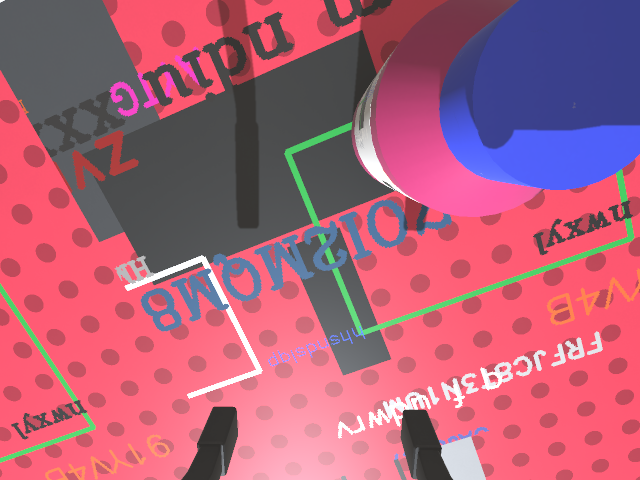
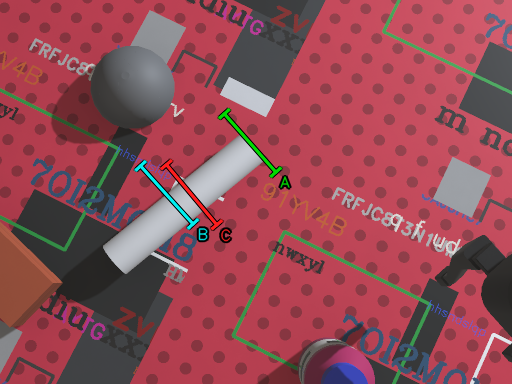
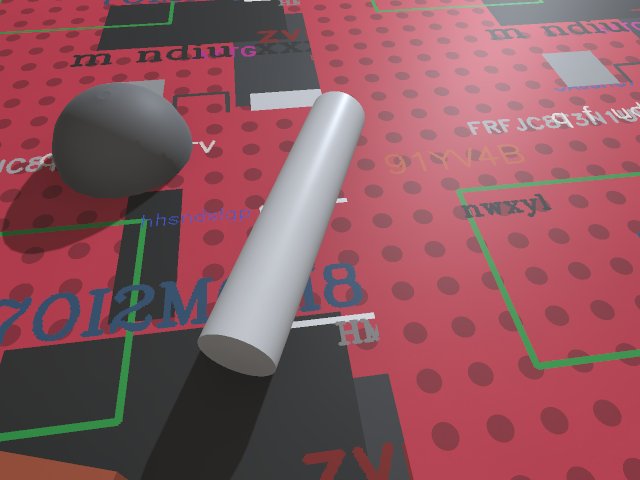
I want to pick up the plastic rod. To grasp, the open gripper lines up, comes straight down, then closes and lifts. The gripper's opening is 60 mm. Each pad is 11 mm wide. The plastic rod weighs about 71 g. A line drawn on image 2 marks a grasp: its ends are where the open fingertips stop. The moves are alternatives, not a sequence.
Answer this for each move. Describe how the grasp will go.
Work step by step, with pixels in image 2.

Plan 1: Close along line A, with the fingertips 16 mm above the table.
Open fingertips: (224, 113) and (275, 172)
Way in: clear.
The fingers overlap it by 11 mm from their tips.
Width at the pads: 26 mm
Once gripped, the pads press on it about 15° from head-on.
Weight: about 71 g
Center of mass: (184, 202), 66 mm horizontally from the middle of where it's gripped
The pads can hold that.
Answer: It's held firmly, and lifts cleanly.

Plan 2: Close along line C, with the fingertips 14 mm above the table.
Open fingertips: (166, 164) and (216, 224)
Way in: clear.
The fingers overlap it by 13 mm from their tips.
Width at the pads: 26 mm
Once gripped, the pads press on it about 5° from head-on.
Weight: about 71 g
Center of mass: (184, 202), 8 mm horizontally from the middle of where it's gripped
The pads can hold that.
Answer: It's held firmly, and lifts cleanly.
